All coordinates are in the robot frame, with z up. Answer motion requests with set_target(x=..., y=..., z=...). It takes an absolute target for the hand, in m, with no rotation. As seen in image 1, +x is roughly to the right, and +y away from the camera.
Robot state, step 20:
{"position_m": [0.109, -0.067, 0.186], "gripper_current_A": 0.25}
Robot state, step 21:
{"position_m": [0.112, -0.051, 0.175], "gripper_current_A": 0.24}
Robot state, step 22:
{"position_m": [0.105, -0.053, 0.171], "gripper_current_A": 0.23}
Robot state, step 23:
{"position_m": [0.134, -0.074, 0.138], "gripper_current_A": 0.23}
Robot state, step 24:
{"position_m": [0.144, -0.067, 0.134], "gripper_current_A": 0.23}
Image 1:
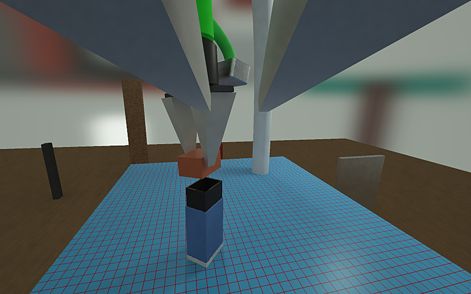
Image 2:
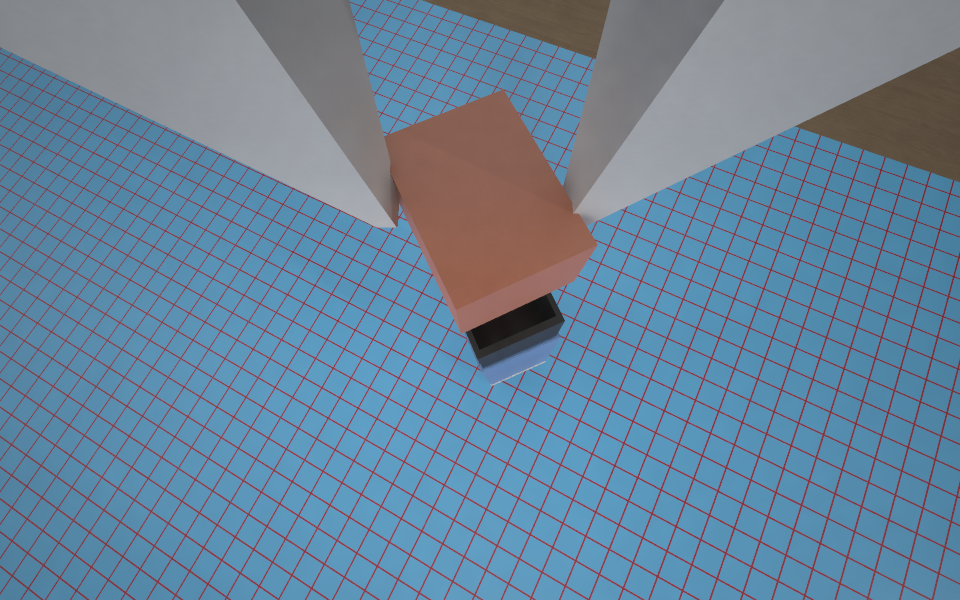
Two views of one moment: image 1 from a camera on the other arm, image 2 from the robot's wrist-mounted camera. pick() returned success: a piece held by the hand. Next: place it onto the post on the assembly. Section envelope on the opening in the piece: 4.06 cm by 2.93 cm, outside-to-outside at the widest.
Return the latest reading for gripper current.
0.23 A

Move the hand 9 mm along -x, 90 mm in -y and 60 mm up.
set_target(x=0.135, y=-0.157, z=0.194)

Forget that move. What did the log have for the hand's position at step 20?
[0.109, -0.067, 0.186]
